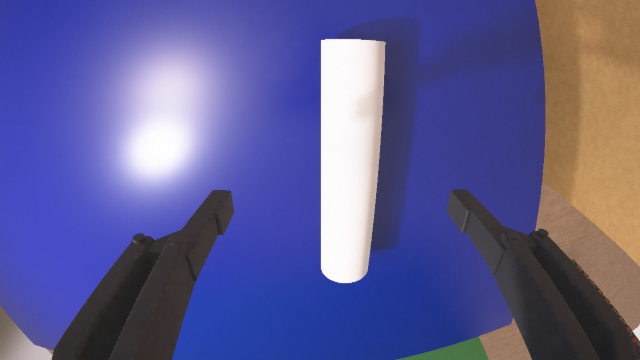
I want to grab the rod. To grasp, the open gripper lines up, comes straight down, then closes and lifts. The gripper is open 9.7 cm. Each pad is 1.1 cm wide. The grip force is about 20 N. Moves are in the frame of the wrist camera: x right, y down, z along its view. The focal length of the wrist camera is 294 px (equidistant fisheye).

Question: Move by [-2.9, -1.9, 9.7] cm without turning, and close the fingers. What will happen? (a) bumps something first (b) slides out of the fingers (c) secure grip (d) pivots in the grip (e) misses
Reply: a

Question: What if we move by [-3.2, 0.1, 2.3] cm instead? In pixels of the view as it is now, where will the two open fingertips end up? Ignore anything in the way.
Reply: [189, 199] and [370, 200]

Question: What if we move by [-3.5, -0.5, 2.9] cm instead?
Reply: [189, 188] and [364, 188]

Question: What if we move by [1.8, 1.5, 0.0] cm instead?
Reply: [273, 235] and [479, 229]

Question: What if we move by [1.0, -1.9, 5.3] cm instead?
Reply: [273, 164] and [427, 164]

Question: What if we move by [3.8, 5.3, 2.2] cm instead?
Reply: [319, 297] and [483, 285]

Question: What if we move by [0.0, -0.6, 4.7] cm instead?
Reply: [255, 185] and [415, 184]

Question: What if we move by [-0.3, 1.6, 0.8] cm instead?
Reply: [232, 234] and [434, 232]
